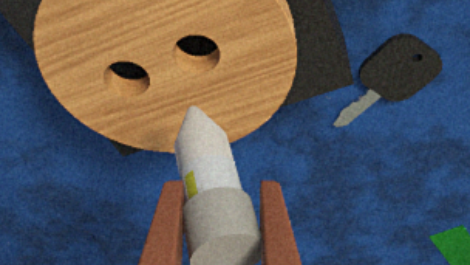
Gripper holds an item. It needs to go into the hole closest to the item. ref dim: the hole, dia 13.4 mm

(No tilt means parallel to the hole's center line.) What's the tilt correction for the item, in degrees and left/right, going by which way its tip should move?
12° right

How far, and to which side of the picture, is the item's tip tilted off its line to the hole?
12° to the left
